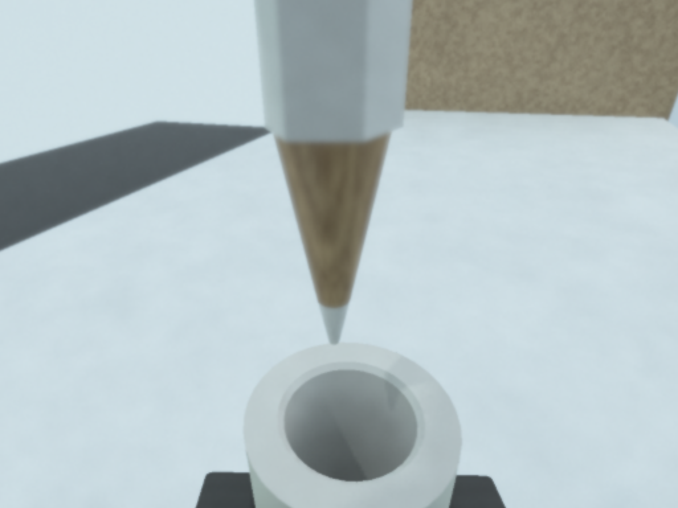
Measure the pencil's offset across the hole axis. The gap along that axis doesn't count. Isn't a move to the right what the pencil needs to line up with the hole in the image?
Yes

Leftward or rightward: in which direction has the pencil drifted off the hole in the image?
Leftward
